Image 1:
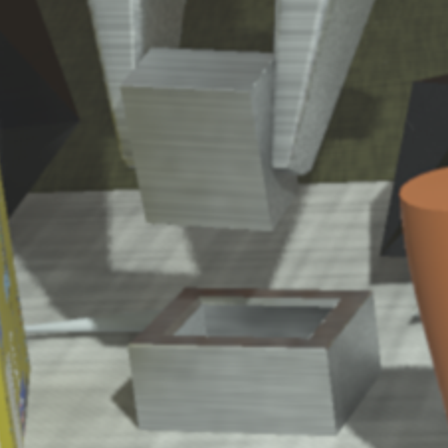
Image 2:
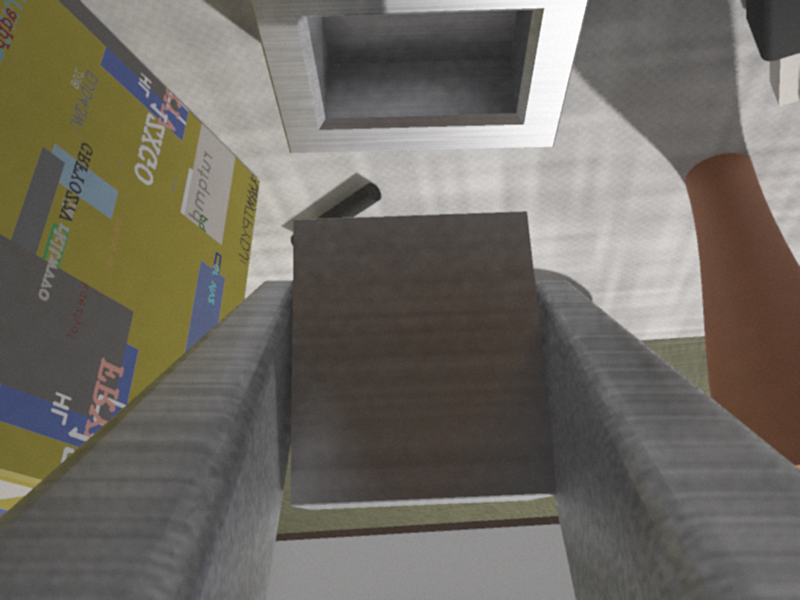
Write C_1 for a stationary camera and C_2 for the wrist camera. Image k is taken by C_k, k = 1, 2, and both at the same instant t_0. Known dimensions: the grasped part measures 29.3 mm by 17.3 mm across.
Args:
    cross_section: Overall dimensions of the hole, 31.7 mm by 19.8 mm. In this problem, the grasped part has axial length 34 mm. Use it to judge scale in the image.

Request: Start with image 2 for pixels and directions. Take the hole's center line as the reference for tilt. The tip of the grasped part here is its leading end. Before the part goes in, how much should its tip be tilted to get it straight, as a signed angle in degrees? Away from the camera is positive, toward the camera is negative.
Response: +11°
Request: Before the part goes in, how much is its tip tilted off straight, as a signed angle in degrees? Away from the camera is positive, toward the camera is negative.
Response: -11°
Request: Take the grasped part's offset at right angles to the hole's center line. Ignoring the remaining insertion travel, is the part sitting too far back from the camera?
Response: Yes.
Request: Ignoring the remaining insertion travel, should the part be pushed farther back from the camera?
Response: No.
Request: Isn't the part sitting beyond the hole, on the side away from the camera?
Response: Yes
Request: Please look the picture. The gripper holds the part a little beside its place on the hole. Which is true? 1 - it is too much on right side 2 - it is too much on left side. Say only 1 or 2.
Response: 2
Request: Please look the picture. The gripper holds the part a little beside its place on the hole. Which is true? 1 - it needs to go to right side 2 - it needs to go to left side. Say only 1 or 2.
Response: 1
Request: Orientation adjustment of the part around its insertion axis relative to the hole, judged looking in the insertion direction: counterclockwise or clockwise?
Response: counterclockwise
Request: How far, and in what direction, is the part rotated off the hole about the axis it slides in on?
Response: 2 degrees clockwise
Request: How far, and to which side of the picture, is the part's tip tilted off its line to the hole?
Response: 2° to the left
